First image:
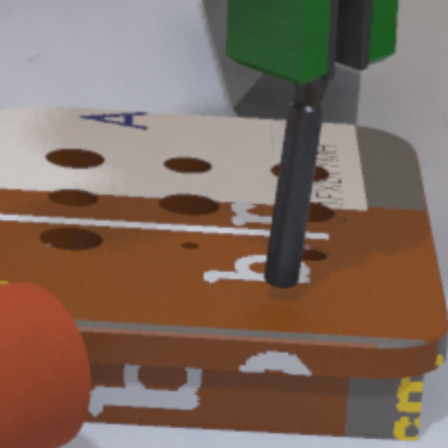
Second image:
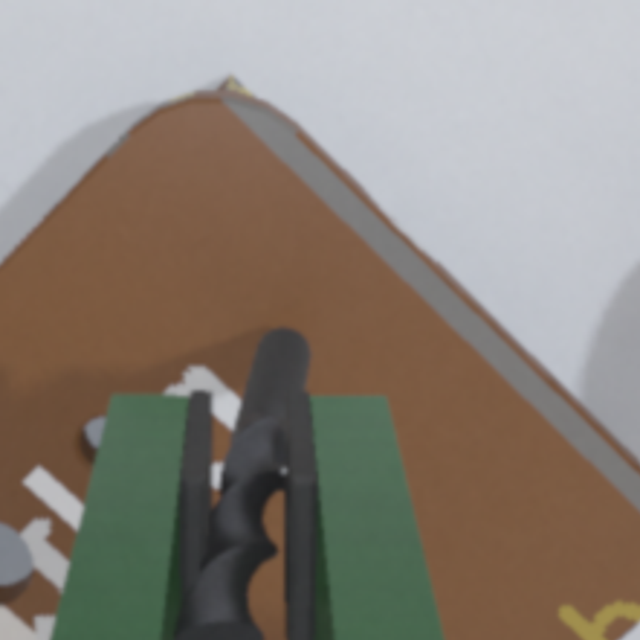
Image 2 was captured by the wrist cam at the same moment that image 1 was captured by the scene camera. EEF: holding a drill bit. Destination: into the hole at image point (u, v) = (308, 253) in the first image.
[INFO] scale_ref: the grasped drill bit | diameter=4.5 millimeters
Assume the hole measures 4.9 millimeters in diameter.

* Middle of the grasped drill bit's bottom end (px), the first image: (280, 282)
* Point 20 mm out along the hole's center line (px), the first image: (321, 109)
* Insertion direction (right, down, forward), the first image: [-0.08, 0.93, 0.35]
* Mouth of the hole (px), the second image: (107, 445)
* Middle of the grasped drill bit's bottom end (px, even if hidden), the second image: (283, 352)
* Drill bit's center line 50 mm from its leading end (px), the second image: (226, 605)
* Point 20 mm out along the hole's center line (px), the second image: (74, 541)
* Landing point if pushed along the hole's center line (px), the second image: (284, 344)
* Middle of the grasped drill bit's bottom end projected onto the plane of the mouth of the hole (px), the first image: (279, 299)

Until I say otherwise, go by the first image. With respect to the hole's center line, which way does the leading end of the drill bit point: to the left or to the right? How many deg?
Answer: Left, 3°

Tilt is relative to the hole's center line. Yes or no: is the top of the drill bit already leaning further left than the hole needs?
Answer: no

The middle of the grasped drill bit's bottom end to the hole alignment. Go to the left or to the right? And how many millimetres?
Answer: Right, 3.3 mm

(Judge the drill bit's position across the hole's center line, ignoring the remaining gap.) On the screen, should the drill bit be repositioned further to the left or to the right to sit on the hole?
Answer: It should be repositioned further to the right.

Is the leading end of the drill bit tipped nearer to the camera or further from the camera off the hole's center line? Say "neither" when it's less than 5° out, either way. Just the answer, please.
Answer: neither

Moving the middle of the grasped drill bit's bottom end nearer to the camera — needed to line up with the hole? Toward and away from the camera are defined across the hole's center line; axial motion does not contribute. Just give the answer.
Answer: No

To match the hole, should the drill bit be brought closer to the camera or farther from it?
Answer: Farther
